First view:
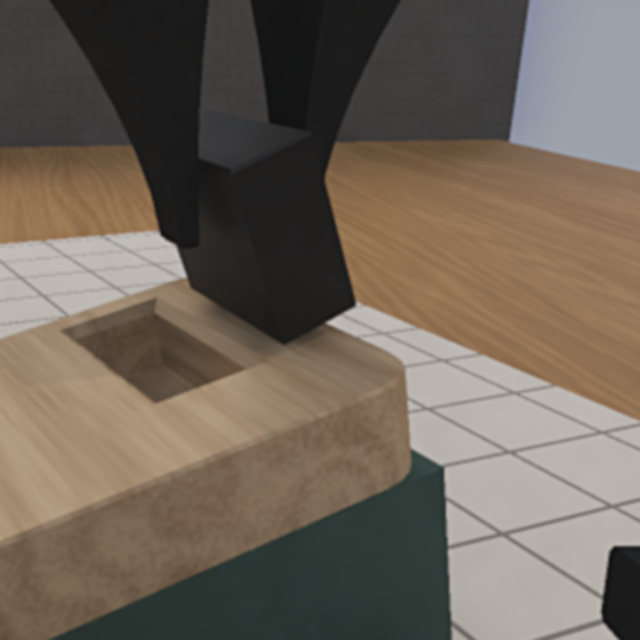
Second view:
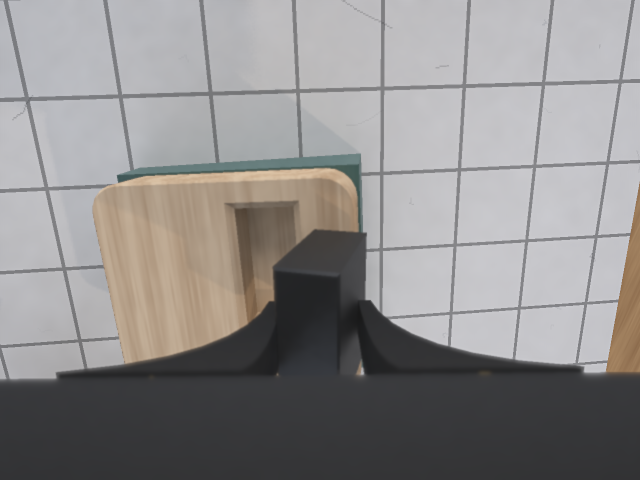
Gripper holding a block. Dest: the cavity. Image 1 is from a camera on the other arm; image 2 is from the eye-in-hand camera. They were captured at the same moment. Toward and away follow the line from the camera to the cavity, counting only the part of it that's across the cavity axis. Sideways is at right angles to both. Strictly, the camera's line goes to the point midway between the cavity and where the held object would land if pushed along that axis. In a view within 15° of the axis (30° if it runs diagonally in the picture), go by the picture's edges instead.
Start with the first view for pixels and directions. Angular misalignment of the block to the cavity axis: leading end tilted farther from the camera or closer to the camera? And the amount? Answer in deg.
4° farther
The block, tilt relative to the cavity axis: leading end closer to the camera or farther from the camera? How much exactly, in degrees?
4° farther
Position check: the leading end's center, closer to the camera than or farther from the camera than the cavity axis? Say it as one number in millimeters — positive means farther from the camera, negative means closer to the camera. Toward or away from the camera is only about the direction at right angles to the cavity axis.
5.0
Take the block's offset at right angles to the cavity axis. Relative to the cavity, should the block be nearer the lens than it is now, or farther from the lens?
Nearer
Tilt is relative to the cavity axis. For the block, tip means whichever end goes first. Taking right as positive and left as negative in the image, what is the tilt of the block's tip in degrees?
9°
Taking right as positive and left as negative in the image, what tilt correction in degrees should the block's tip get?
-9°
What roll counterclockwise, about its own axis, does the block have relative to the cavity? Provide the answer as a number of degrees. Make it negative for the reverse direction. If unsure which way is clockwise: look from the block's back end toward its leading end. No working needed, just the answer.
-3
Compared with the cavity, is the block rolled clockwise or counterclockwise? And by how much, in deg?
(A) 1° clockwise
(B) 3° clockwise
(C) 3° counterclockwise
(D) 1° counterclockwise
B
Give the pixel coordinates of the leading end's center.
(267, 298)
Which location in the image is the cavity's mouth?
(154, 344)
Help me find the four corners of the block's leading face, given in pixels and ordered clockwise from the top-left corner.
(195, 290), (253, 260), (352, 308), (285, 345)
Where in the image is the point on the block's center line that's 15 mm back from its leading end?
(243, 220)
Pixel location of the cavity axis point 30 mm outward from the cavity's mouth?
(121, 172)
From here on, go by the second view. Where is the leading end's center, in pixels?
(340, 290)
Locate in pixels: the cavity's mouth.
(268, 273)
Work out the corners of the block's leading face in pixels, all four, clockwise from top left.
(317, 230), (364, 234), (362, 347), (318, 341)
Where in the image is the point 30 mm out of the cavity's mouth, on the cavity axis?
(235, 324)
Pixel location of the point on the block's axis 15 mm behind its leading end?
(325, 315)
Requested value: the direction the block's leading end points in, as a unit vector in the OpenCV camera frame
[0.28, -0.28, 0.92]
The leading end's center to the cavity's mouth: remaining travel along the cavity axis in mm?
2.9 mm
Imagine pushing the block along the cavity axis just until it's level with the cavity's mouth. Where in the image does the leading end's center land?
(341, 286)
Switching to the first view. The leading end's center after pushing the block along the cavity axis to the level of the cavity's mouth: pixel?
(269, 314)
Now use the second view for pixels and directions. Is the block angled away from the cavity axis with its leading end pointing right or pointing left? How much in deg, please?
9° right
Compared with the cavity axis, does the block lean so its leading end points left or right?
Right
